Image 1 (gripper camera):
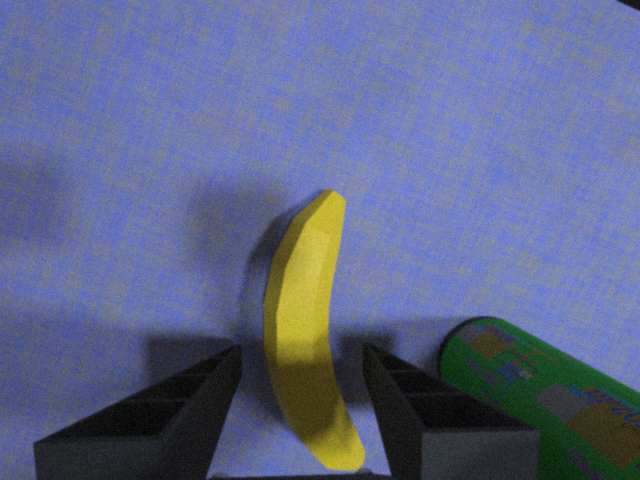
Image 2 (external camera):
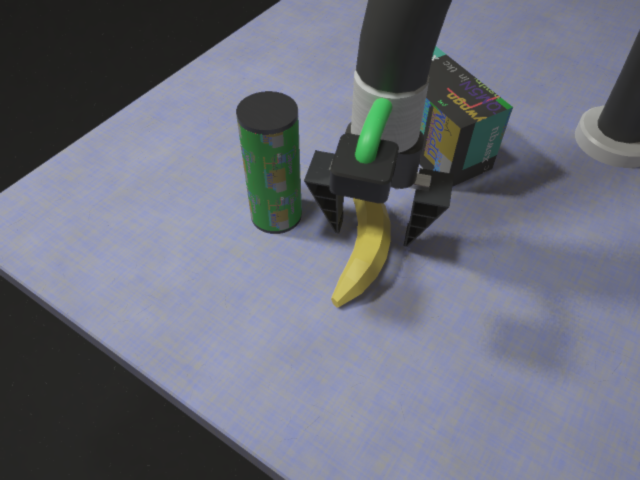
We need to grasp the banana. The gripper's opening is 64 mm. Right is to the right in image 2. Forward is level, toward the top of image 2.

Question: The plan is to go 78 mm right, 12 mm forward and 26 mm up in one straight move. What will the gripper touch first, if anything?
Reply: The banana
